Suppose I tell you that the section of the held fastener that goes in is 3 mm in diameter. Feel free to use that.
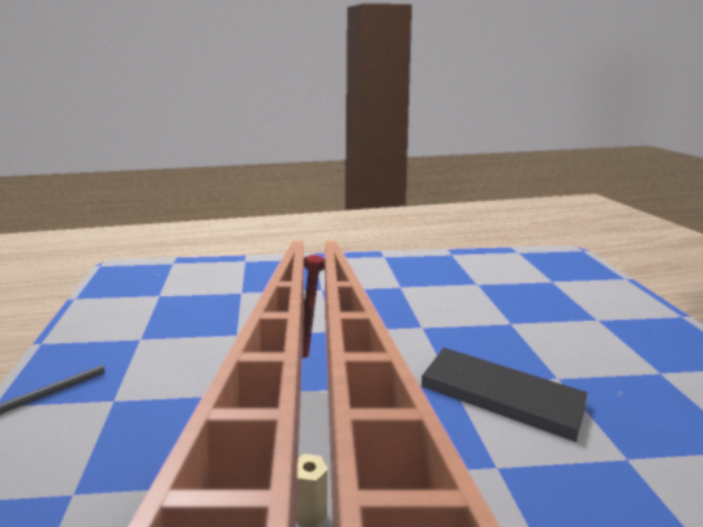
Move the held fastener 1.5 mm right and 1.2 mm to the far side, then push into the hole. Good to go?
No. Swing the held fastener's top 7° left, pivoting on its lower end. Then make that move, and push it straight in.

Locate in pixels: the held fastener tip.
(303, 355)

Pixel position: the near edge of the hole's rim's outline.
(309, 472)

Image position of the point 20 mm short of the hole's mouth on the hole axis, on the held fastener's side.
(309, 397)

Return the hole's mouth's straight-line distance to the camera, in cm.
16.5 cm

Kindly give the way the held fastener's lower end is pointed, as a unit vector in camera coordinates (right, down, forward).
[-0.12, 0.98, 0.18]

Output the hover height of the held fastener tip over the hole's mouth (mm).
32.3

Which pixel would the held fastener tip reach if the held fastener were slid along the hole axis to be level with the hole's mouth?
(303, 470)

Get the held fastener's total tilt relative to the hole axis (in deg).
7
